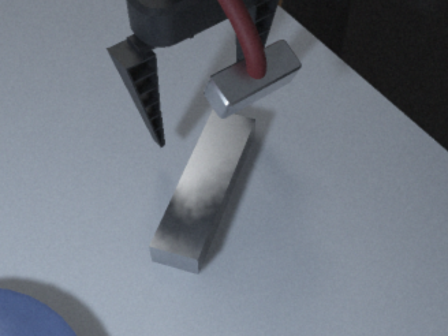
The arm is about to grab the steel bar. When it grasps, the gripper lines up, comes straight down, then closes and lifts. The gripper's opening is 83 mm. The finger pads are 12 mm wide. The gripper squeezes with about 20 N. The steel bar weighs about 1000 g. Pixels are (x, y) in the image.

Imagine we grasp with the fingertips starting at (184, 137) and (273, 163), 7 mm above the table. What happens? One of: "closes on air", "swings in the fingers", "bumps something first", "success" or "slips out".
swings in the fingers
